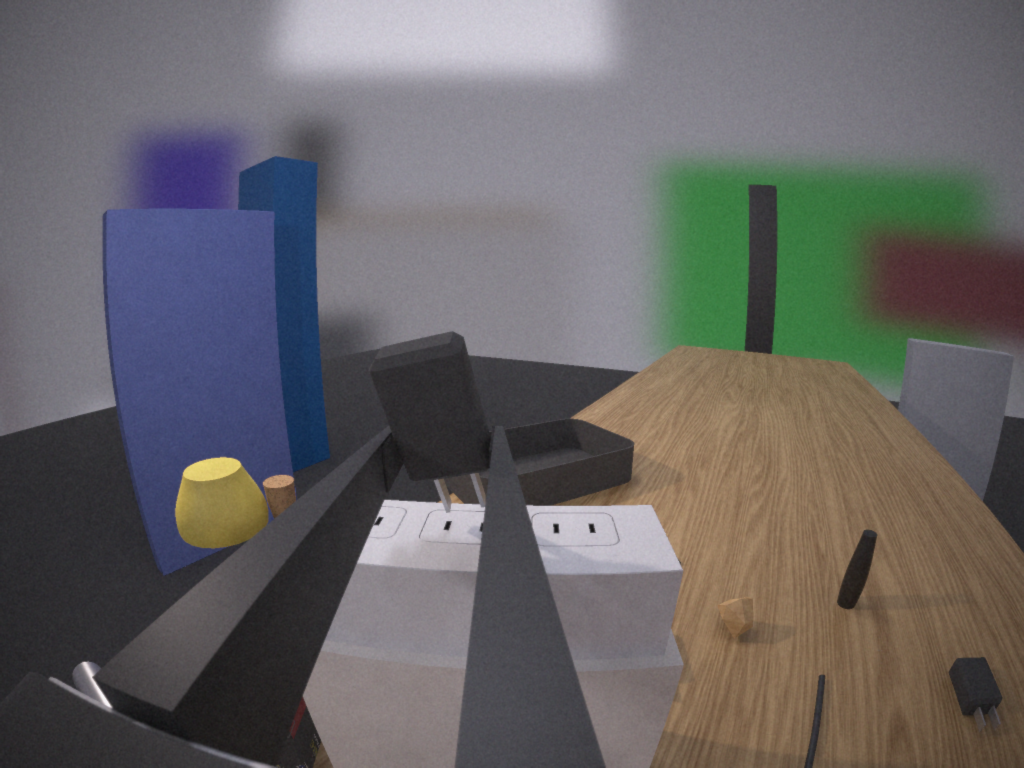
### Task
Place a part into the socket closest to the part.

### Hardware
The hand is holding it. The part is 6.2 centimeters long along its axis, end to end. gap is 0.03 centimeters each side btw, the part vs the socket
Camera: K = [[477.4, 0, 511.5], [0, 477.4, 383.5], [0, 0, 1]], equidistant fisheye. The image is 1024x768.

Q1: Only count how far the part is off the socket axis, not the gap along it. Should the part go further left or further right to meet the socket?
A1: left
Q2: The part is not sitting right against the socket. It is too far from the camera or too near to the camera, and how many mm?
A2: Too far from the camera, by 4 mm.
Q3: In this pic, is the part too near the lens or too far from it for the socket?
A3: Too far
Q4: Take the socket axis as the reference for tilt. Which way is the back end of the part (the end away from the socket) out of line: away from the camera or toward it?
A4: Toward it
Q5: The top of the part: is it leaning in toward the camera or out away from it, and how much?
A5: In toward the camera, 12.5 degrees
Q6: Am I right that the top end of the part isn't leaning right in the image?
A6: Yes
